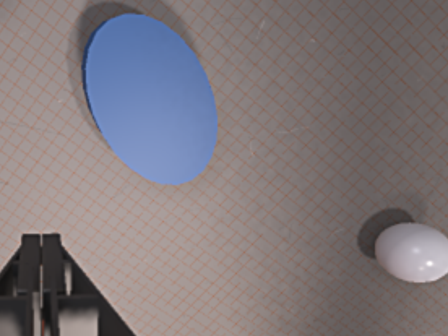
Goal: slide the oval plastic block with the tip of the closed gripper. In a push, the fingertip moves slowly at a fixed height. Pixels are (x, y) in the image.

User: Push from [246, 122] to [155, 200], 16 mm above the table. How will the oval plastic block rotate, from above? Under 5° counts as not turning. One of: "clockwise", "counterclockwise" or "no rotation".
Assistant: clockwise
